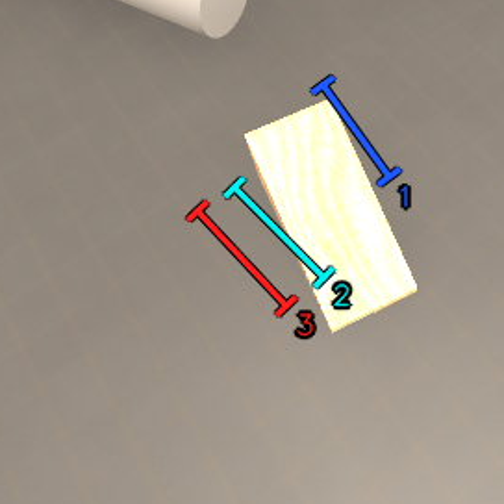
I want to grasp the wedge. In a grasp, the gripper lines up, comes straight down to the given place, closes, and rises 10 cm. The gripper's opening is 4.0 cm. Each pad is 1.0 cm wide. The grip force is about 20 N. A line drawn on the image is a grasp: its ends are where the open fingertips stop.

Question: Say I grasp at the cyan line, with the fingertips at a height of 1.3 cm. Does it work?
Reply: No.
